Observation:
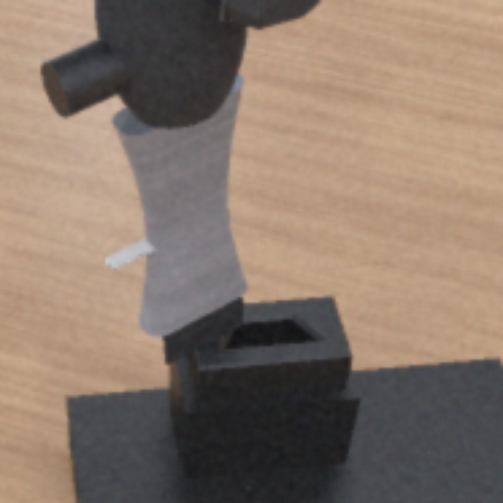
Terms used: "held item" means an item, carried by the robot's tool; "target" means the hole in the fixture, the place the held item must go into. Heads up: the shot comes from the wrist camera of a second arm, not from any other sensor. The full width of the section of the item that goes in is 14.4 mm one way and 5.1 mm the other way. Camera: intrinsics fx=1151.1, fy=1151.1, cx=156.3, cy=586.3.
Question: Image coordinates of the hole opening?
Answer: (268, 330)
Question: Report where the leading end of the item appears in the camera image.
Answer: (195, 336)
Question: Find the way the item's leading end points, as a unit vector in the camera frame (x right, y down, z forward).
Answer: [0.08, 0.54, 0.84]
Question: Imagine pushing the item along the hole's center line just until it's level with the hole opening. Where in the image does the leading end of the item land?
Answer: (195, 343)
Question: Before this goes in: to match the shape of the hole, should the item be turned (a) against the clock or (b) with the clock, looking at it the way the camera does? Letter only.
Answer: b
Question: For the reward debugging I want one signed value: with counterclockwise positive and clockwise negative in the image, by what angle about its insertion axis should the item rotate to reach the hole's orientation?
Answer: -25°
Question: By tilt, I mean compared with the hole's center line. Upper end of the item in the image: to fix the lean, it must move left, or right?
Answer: right
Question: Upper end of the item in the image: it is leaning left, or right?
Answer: left
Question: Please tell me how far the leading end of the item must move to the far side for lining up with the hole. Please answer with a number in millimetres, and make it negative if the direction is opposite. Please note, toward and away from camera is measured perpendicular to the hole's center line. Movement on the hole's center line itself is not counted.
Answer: 4.2
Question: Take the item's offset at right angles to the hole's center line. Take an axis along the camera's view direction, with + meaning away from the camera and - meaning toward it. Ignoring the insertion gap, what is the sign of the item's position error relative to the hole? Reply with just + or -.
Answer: -
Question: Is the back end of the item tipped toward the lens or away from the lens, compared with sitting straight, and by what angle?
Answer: Toward the lens, 2°
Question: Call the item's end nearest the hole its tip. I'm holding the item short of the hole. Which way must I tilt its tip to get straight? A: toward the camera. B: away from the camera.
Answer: A
